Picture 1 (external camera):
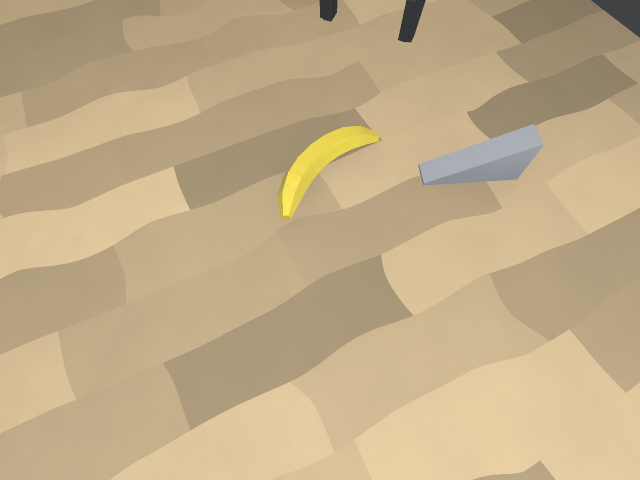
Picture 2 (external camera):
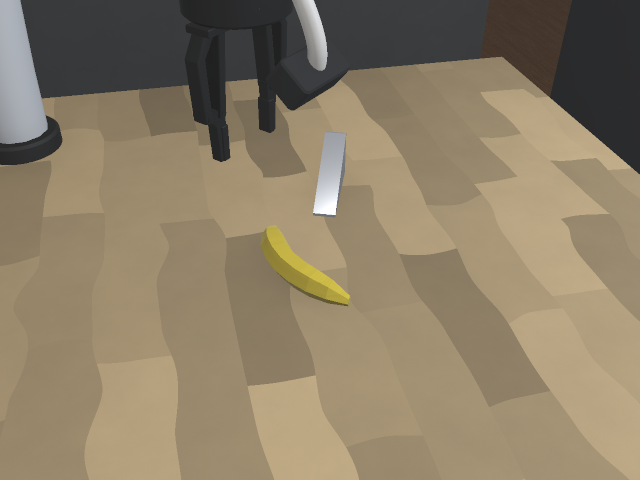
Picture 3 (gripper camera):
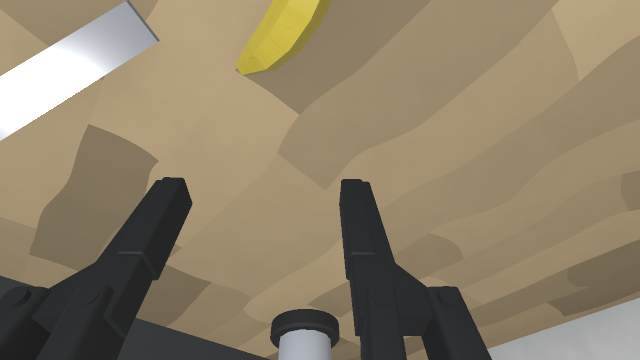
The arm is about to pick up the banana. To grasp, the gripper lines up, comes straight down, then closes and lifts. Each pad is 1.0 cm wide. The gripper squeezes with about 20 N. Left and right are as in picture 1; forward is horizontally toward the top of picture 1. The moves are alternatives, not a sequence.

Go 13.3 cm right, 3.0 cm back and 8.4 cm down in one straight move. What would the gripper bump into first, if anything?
The steel wedge

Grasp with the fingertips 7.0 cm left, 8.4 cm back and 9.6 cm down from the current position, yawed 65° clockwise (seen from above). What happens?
It slips out as the fingers close.
